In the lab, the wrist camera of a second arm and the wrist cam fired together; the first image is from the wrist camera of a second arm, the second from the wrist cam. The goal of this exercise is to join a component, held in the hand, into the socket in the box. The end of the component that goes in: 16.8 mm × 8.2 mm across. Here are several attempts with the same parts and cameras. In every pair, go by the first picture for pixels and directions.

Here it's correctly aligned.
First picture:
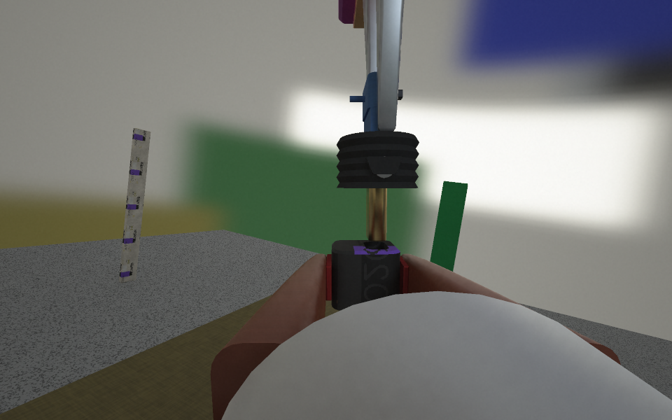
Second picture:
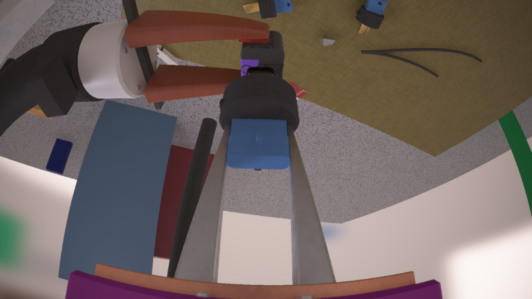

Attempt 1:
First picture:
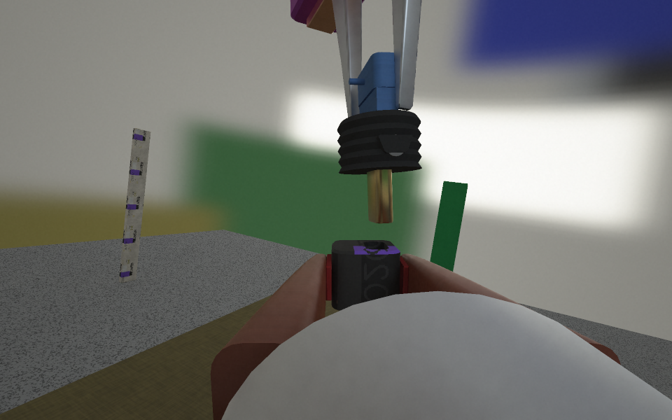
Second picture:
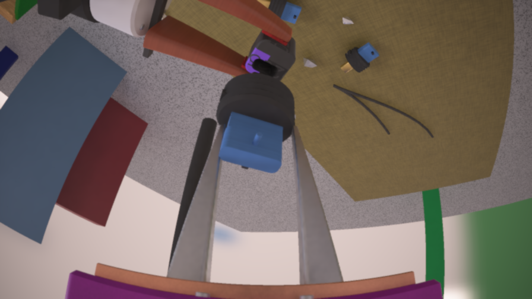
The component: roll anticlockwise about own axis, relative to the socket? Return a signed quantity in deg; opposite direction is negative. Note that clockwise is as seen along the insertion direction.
10
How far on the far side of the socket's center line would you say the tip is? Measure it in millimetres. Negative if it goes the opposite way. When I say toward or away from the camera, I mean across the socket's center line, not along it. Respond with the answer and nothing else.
0.3
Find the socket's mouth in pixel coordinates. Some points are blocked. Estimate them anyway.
[375, 245]
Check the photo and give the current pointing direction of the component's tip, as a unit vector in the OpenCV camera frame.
[0.04, 1.00, 0.06]

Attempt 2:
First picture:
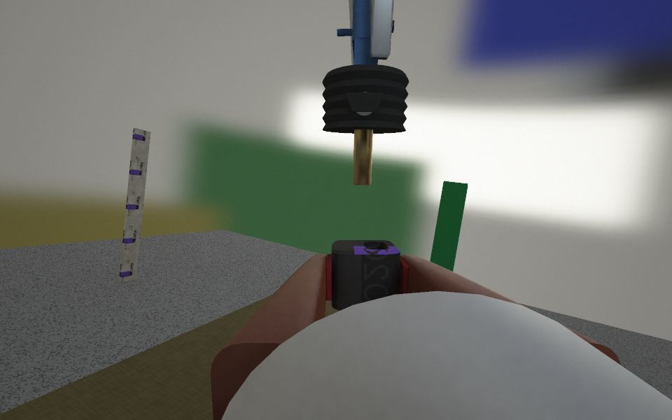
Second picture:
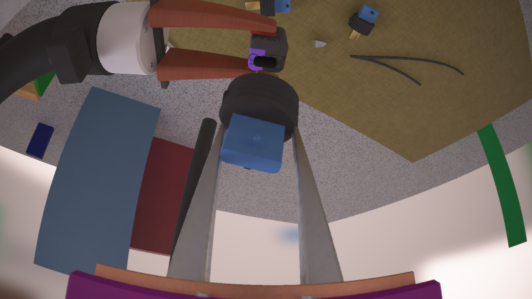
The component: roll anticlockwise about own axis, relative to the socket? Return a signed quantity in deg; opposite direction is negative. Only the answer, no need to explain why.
-5
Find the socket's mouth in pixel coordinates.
[375, 245]
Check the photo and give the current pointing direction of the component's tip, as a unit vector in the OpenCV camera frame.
[-0.01, 0.98, 0.20]
